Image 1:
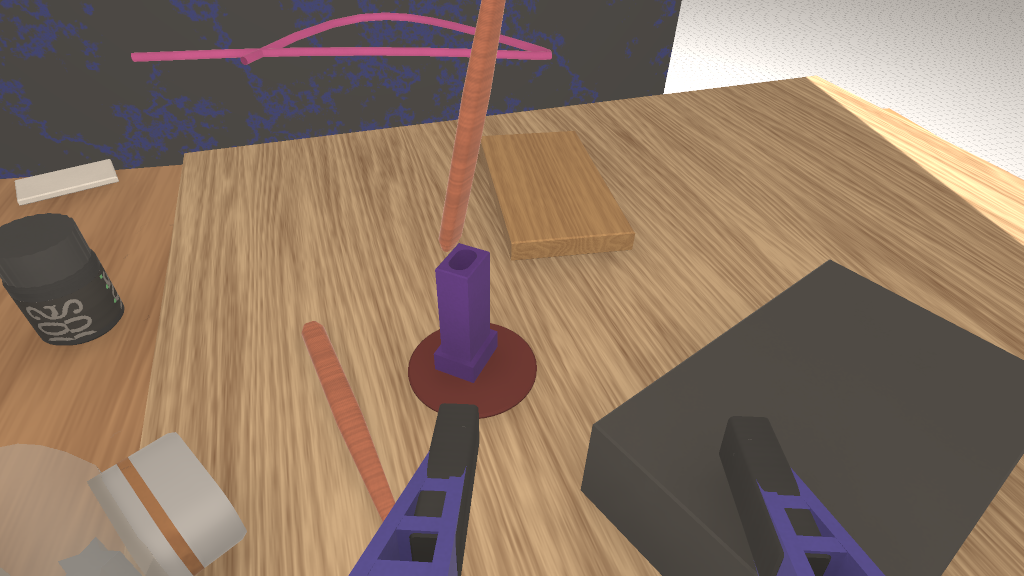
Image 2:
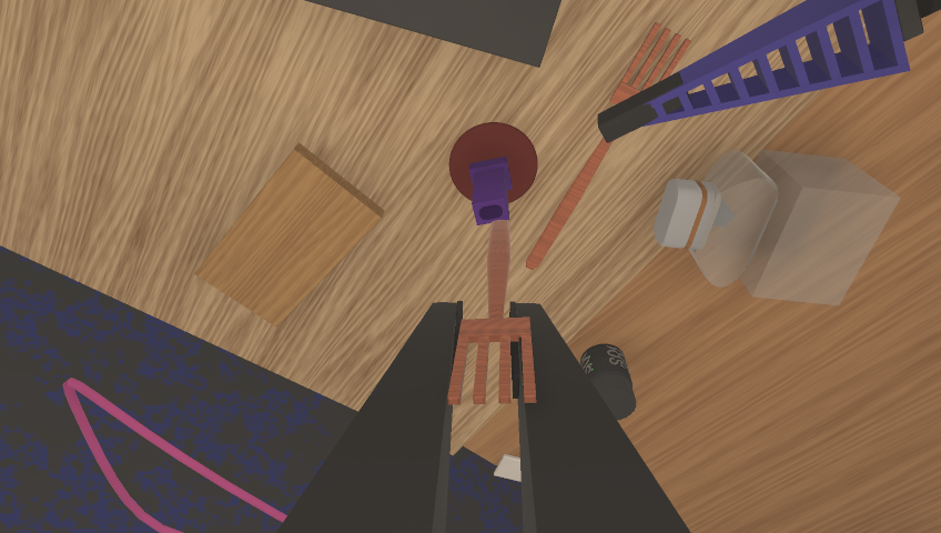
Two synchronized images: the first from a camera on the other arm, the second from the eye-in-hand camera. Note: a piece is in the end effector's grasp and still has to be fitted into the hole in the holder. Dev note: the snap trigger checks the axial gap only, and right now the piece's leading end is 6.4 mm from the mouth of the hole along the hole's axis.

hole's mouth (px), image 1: (462, 259)
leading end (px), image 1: (448, 246)
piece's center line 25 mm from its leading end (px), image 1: (461, 177)
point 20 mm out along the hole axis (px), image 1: (460, 203)
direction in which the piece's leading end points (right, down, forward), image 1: [-0.22, 0.67, 0.71]
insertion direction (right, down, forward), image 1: [-0.03, 0.76, 0.65]
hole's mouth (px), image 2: (490, 212)
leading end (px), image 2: (500, 222)
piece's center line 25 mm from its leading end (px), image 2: (499, 240)
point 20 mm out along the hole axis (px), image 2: (490, 234)
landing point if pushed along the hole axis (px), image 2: (500, 216)
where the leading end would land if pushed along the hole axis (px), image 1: (449, 264)

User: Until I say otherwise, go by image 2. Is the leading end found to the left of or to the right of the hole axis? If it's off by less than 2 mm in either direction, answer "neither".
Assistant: right

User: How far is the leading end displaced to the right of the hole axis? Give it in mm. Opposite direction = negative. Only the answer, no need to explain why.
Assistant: 4

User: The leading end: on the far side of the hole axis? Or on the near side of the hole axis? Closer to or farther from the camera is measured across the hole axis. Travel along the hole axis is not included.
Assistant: far side

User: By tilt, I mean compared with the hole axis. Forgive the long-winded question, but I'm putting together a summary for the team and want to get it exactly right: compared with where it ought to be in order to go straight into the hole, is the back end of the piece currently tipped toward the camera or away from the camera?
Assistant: Toward

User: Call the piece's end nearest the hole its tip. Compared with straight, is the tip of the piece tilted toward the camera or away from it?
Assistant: The tip is tilted 12° away from the camera.

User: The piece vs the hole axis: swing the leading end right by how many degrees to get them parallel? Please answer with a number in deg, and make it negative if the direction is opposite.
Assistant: -1

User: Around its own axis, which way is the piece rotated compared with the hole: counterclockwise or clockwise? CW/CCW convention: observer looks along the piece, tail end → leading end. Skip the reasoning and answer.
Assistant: clockwise

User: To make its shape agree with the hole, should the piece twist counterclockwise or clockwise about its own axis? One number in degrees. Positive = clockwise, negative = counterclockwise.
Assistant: -8

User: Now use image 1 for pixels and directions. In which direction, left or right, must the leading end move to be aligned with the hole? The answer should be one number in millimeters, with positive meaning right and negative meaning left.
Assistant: 4

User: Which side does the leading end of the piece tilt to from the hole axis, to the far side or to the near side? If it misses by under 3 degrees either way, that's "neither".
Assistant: far side
